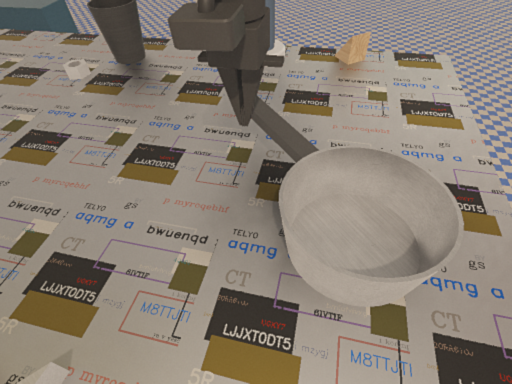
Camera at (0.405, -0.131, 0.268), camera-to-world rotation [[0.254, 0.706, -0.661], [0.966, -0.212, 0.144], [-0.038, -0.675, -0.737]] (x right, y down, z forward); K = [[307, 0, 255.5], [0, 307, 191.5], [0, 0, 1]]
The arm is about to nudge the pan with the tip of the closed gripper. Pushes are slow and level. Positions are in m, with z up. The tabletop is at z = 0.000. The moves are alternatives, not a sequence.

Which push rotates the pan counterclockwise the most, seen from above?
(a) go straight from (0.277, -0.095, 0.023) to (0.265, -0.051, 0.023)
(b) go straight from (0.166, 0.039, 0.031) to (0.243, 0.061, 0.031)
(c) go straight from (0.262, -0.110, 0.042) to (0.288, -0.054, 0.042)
(c)

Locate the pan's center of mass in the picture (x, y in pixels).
(350, 221)

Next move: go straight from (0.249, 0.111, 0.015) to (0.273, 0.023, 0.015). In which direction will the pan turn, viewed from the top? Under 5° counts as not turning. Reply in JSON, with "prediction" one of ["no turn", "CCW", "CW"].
{"prediction": "CW"}
